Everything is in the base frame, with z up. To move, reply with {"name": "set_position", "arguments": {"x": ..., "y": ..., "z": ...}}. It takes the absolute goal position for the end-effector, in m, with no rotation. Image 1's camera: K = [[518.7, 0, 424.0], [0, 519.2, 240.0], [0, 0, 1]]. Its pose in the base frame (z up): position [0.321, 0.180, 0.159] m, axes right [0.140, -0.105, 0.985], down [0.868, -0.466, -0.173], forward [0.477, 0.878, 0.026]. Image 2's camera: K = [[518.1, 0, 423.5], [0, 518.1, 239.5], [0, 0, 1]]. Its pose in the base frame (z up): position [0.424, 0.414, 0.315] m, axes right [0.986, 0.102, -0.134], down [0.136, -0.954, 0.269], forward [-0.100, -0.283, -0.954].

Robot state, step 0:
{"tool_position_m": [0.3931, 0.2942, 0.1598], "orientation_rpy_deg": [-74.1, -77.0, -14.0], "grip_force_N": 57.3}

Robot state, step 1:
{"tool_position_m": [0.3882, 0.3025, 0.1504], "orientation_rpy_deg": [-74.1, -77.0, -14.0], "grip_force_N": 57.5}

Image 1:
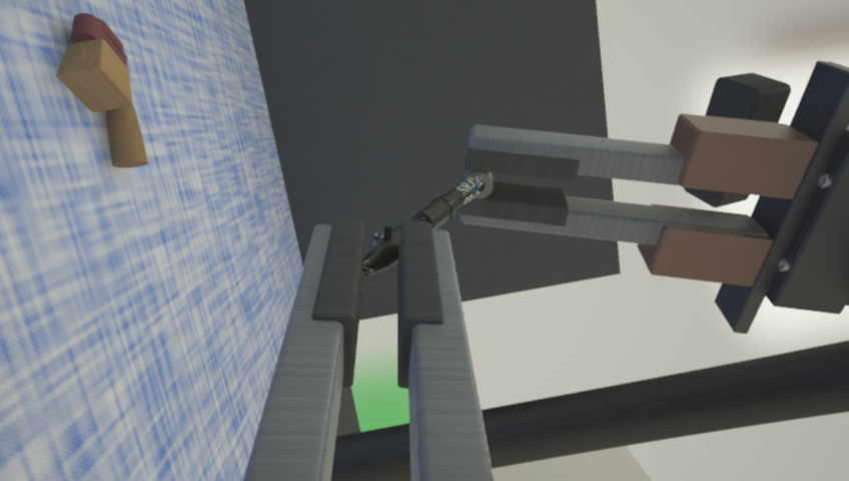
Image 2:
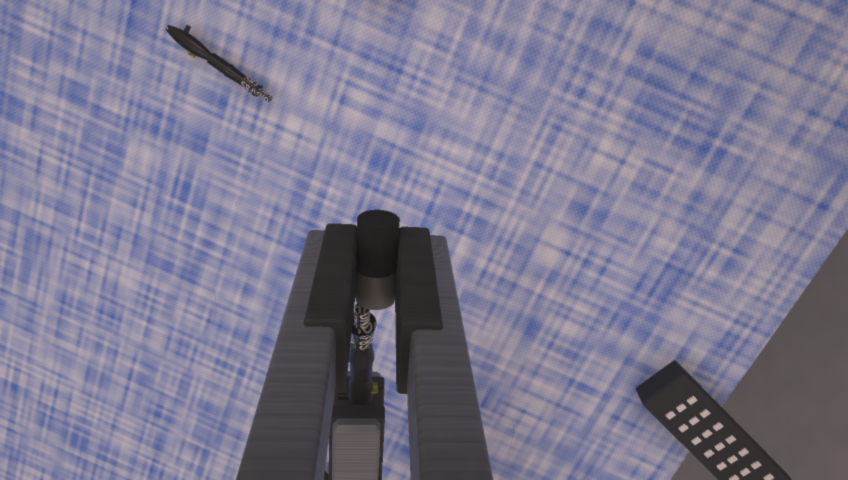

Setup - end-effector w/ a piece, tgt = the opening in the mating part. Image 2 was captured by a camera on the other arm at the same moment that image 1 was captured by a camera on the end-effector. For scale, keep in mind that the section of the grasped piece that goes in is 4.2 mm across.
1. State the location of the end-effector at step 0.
[0.3931, 0.2942, 0.1598]
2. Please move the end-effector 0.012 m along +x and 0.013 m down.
{"name": "set_position", "arguments": {"x": 0.4002, "y": 0.3025, "z": 0.1374}}
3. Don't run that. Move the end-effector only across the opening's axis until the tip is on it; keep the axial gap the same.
{"name": "set_position", "arguments": {"x": 0.3917, "y": 0.3025, "z": 0.1505}}
